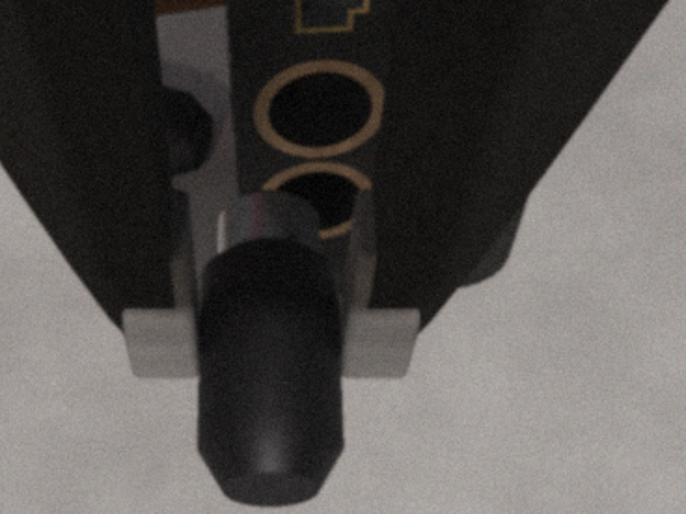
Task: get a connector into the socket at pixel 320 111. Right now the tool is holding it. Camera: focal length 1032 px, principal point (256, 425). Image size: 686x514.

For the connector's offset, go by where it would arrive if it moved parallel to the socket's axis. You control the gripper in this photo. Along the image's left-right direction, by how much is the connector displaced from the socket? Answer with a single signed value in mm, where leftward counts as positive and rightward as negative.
+9.9 mm
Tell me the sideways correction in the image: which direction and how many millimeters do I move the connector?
Right, 9.9 mm
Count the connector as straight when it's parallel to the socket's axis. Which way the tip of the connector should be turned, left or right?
It should be turned to the left.
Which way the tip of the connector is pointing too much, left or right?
It points too much to the right.
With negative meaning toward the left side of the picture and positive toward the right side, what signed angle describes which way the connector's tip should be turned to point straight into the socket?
-2.6°
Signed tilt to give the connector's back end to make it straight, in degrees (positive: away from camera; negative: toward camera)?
-2.3°
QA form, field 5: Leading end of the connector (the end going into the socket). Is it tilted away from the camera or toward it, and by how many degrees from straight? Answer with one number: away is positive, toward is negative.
-2.3°
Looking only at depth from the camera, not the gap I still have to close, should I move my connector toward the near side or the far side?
Toward the near side.
